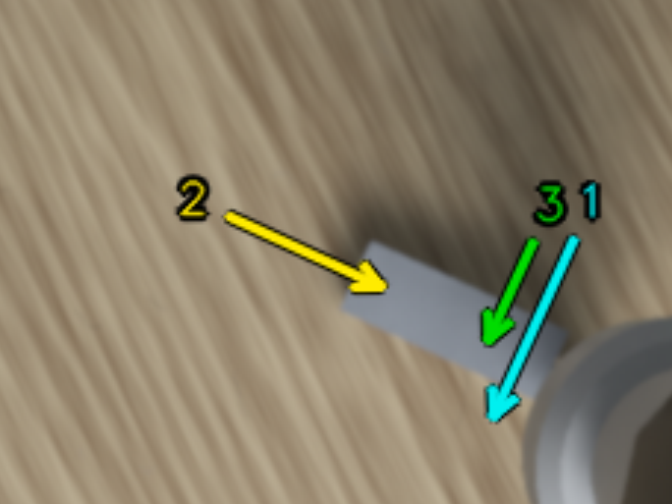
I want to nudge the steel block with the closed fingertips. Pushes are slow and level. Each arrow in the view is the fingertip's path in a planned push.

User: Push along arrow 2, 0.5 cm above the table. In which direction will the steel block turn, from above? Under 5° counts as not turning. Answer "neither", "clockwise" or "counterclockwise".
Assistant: neither
